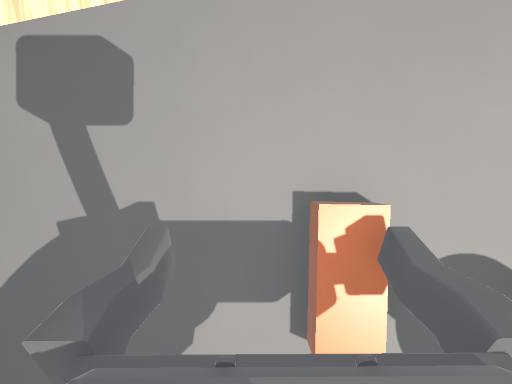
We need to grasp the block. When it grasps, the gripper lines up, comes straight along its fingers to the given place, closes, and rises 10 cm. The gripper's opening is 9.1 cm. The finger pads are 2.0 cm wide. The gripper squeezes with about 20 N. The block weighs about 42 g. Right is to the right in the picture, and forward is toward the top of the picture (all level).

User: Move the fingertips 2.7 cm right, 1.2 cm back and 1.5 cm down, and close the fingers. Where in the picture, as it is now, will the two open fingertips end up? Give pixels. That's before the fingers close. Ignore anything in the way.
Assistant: (235, 263) and (421, 262)

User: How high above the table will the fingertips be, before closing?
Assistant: 1.1 cm

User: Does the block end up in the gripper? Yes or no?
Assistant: Yes

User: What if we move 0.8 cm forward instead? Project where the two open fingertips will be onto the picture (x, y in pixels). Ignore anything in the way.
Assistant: (171, 227) and (382, 226)

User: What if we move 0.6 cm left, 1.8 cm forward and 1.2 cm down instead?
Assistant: (166, 202) and (357, 201)

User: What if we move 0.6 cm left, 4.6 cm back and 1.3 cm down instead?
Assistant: (169, 333) and (357, 331)
